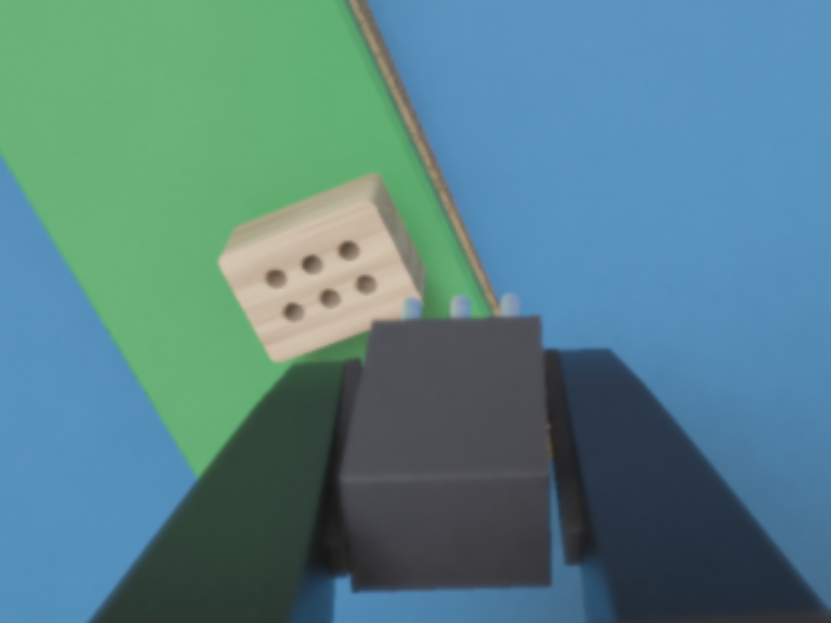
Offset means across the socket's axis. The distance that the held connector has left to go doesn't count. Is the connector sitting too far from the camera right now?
No

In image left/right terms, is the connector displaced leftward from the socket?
No

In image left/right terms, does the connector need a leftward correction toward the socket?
Yes

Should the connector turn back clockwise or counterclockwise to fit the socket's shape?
counterclockwise
